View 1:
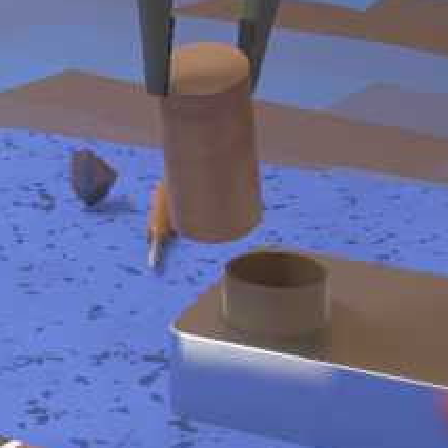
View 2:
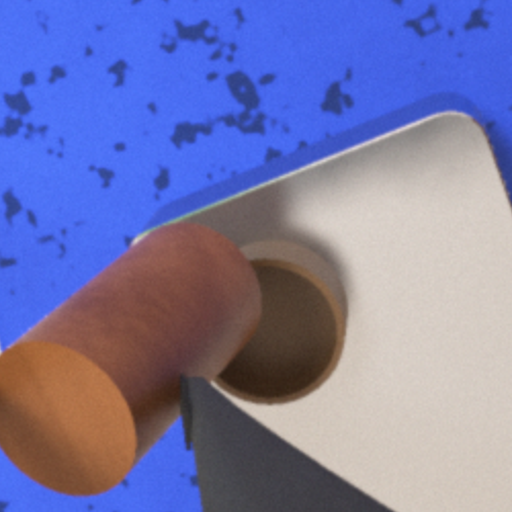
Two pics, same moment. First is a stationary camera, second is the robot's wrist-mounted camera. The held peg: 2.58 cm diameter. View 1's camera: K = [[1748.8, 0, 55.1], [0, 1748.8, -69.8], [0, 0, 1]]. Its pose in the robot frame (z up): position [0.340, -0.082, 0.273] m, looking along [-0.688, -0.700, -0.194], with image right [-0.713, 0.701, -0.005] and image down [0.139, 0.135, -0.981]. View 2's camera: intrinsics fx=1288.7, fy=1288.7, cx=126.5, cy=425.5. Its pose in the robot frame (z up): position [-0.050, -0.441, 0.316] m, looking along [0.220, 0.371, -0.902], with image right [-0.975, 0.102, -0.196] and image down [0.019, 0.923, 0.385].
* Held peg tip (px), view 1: [216, 214]
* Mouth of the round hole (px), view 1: [277, 269]
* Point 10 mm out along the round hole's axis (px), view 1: [277, 235]
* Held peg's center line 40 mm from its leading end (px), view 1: [203, 93]
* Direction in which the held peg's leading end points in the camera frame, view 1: [0.13, 0.88, 0.45]
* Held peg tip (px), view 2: [192, 292]
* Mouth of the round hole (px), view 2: [267, 333]
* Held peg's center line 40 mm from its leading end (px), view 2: [83, 396]
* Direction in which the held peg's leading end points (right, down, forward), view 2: [0.45, -0.47, 0.76]
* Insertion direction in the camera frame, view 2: [0.20, -0.38, 0.90]
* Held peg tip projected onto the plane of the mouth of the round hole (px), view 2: [205, 268]
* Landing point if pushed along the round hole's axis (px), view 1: [215, 267]
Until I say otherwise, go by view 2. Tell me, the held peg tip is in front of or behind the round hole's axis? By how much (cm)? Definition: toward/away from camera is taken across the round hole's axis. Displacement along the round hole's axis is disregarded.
In front, 0.74 cm
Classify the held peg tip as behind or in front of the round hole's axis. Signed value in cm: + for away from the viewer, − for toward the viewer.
-0.74
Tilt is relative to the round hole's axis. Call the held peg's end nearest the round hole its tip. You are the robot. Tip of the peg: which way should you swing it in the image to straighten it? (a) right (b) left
b
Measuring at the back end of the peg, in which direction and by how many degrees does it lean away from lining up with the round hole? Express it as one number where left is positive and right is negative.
+12.2°
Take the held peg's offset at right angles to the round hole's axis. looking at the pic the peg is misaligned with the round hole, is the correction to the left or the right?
to the right
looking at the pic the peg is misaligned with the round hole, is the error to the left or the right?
to the left
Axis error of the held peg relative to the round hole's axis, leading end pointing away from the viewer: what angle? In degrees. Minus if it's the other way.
-12.8
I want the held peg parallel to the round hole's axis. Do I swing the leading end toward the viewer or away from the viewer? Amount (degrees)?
Away, 12.8 deg
